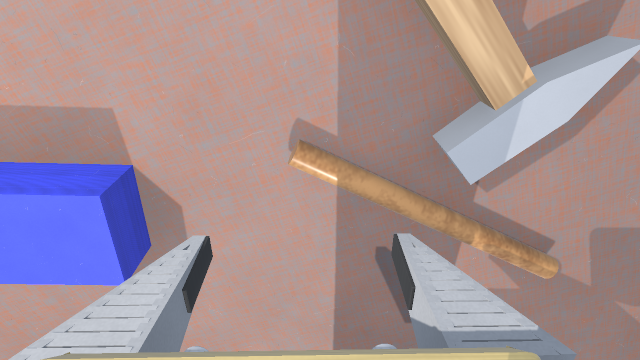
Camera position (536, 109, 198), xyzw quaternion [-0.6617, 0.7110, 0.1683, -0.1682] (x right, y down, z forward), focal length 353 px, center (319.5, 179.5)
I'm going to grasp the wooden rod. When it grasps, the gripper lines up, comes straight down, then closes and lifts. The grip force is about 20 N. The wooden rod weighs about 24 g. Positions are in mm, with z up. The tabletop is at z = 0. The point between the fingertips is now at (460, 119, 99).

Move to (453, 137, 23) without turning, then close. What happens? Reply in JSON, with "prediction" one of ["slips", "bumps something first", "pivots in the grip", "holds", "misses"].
{"prediction": "misses"}

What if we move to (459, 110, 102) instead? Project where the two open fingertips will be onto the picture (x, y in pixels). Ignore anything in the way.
(235, 251) and (418, 249)

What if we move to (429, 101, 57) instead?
(281, 240) and (408, 239)

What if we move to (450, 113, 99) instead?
(232, 266) and (406, 264)
